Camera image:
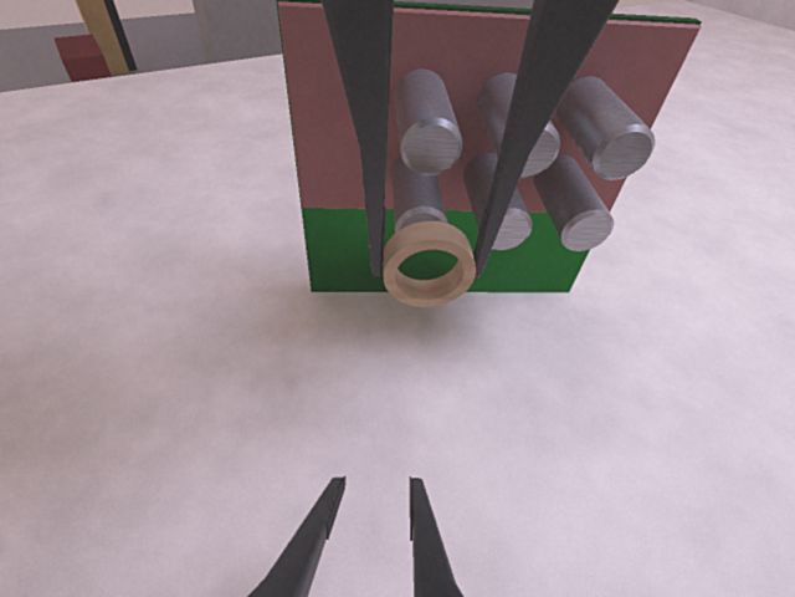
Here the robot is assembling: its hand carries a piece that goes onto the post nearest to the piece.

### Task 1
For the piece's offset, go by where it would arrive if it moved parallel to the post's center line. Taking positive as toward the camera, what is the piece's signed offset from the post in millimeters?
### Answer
+1.7 mm
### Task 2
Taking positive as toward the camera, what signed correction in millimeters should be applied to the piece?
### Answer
-1.7 mm
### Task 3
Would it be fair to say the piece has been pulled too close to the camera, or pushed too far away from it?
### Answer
pulled
